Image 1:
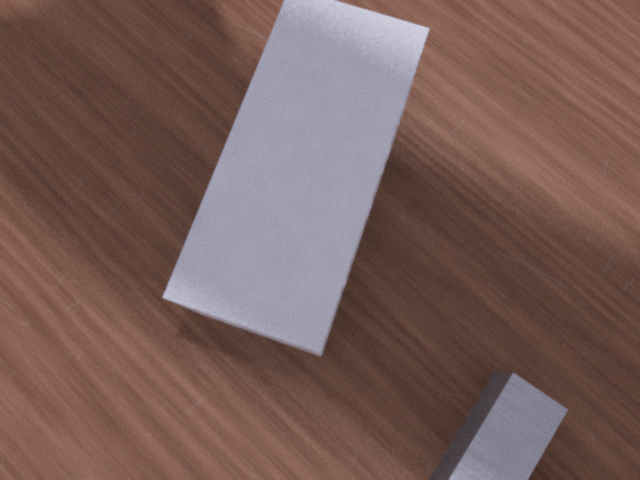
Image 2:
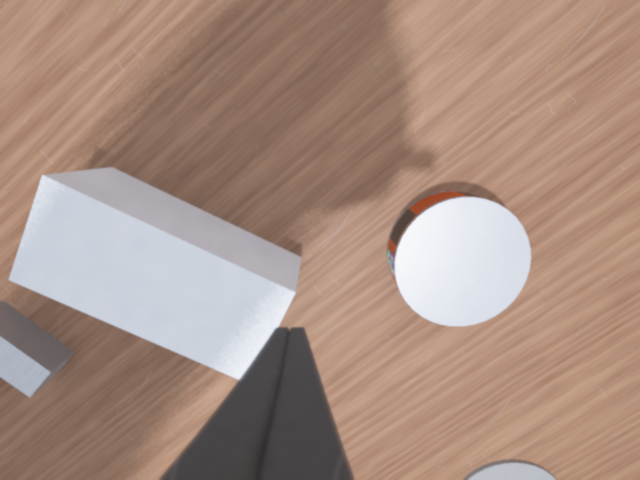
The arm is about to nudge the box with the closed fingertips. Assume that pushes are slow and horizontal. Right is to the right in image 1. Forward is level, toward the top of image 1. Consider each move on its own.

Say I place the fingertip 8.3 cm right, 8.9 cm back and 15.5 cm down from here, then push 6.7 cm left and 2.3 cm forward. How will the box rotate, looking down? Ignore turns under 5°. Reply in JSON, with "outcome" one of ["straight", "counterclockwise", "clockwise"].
{"outcome": "counterclockwise"}

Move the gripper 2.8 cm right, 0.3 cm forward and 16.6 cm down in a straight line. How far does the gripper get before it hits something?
About 10.3 cm

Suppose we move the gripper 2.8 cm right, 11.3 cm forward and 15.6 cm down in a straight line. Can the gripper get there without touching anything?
No.

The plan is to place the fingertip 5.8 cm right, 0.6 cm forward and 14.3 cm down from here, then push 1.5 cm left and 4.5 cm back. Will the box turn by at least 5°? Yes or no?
No
